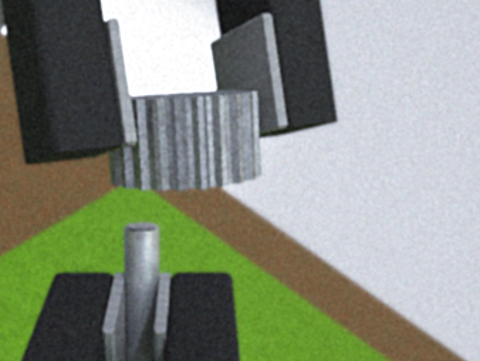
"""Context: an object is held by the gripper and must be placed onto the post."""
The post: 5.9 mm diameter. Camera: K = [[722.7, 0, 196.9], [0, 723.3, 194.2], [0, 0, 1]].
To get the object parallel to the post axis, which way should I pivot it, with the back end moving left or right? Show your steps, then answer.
Leading end at x=186, y=177
10 mm back along its center line: x=182, y=116
If it were straight, that would be at x=185, y=116
The difference has a component of 3.1 px left
At about 6.16 px/mm, that's 3.1 / 6.16 = 0.5 mm
Its back end leans asin(0.5 / 10) = 3° that way, so its leading end points right
Final answer: right

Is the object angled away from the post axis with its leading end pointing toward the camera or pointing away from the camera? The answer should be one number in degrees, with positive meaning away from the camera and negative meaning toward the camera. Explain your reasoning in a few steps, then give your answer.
If it were straight, the object would be seen about 83° from end-on
It's seen about 81° from end-on
Its back end leans 83 - 81 = 2° toward the camera, so its leading end points away from the camera
Final answer: 2
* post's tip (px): x=141, y=225
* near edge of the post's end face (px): x=140, y=228
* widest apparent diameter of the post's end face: 29 px
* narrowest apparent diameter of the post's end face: 5 px
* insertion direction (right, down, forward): [0.00, 0.99, 0.15]
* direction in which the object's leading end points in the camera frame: [0.05, 0.98, 0.18]
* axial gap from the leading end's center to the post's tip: 8.1 mm
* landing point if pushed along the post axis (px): x=186, y=225
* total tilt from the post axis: 3 deg
